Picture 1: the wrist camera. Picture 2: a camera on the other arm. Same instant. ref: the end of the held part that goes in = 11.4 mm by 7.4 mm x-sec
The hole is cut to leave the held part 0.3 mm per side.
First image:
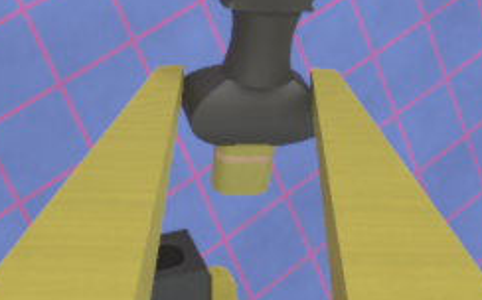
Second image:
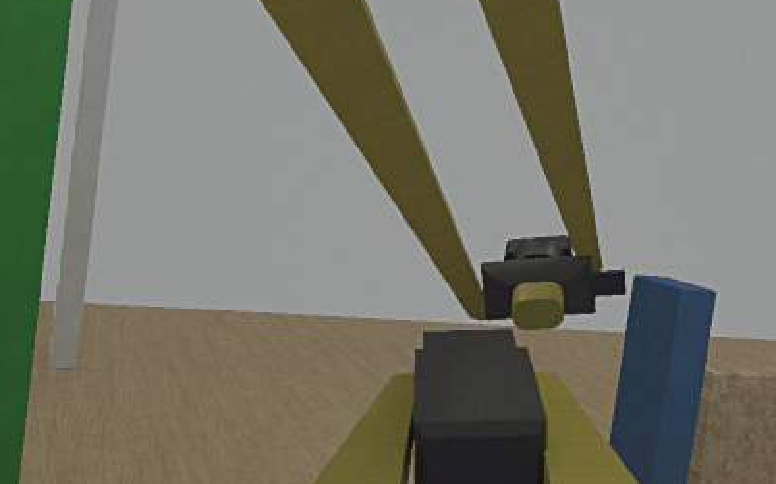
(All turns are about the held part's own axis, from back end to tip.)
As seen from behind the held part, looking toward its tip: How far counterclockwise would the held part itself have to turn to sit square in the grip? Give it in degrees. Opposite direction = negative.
-16
